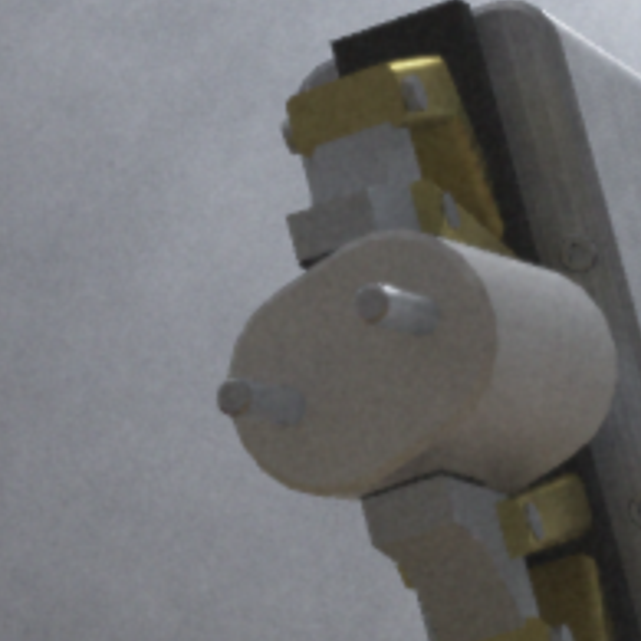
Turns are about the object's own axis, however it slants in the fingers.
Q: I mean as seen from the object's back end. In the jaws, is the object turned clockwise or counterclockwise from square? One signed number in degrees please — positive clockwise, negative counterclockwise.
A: 14
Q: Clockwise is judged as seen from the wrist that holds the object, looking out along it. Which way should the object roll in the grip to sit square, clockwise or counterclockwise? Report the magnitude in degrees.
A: counterclockwise, 14°
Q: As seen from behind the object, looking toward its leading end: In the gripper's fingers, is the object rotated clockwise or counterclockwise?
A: clockwise
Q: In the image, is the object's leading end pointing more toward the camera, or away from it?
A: toward
